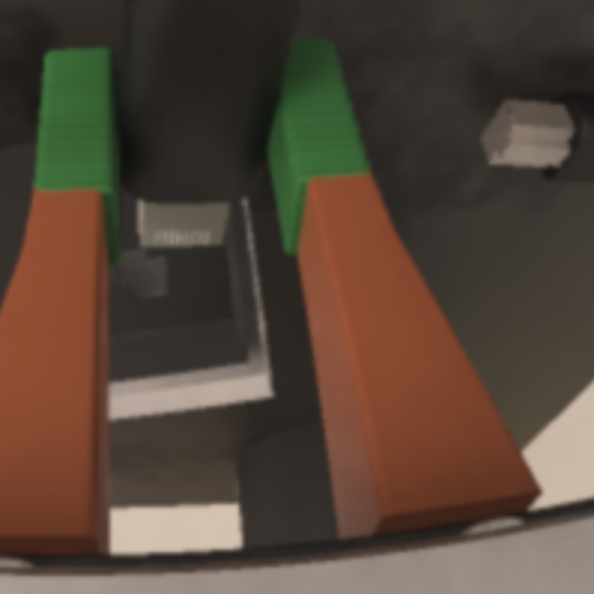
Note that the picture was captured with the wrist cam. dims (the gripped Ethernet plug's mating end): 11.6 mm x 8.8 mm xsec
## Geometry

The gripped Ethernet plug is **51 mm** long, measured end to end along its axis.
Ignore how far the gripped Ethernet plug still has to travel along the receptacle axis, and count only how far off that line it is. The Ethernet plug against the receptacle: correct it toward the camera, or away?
away
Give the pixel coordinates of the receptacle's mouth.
(129, 281)
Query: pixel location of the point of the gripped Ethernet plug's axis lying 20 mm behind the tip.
(191, 139)
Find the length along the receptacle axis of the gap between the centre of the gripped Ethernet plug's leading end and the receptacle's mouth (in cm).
1.4
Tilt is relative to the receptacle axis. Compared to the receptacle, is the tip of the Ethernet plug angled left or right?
Left.
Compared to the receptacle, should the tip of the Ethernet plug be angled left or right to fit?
Right.
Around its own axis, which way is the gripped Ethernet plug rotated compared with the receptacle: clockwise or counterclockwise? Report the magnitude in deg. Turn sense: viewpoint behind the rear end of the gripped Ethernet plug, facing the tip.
0°
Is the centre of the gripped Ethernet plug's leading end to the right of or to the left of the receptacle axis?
Right
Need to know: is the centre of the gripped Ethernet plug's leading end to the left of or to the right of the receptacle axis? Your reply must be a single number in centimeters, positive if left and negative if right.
-1.0
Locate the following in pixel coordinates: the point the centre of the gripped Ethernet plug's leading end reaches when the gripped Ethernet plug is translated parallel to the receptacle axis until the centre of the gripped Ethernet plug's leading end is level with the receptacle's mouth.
(198, 276)
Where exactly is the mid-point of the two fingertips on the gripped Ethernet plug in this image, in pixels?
(190, 83)
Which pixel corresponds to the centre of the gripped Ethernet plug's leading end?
(179, 227)
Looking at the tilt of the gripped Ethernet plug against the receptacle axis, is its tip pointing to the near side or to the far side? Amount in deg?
6° to the far side
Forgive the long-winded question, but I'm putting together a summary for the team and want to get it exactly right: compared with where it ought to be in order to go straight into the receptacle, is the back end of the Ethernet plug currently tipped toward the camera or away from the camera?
Toward
